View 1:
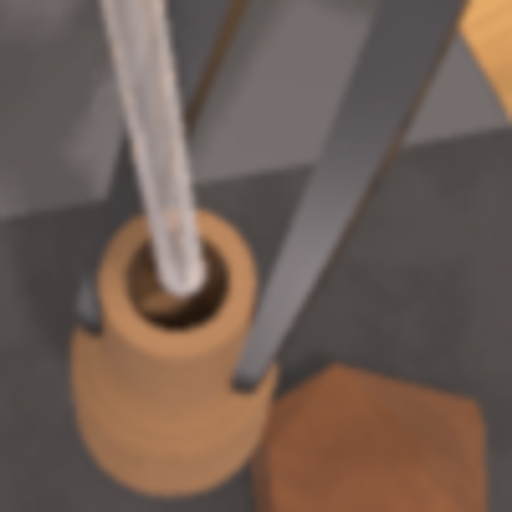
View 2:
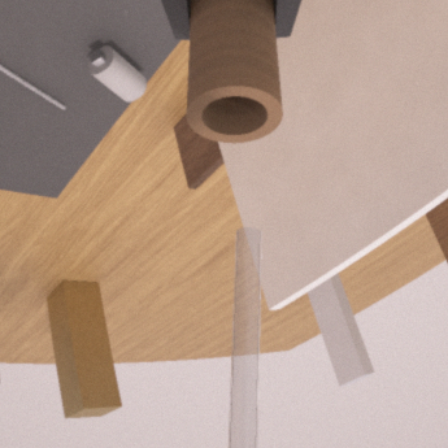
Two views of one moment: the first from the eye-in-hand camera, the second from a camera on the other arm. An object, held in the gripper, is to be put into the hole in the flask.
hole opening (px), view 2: [234, 116]
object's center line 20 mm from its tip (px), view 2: [245, 341]
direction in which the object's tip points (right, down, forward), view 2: [0.03, -0.78, 0.63]
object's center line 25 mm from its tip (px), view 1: [170, 210]
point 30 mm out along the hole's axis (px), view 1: [181, 212]
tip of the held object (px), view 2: [248, 232]
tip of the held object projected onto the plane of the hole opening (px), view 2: [245, 129]
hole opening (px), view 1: [177, 281]
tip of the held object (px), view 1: [182, 273]
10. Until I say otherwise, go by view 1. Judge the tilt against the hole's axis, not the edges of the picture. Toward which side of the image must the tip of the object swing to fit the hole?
Left
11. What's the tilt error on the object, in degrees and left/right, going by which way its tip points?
3° right
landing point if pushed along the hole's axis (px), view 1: [179, 320]
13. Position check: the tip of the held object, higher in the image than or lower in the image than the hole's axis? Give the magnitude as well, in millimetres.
4.8 mm lower
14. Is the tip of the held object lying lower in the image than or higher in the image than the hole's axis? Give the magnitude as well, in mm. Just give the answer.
4.8 mm lower
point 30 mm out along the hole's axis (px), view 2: [238, 263]
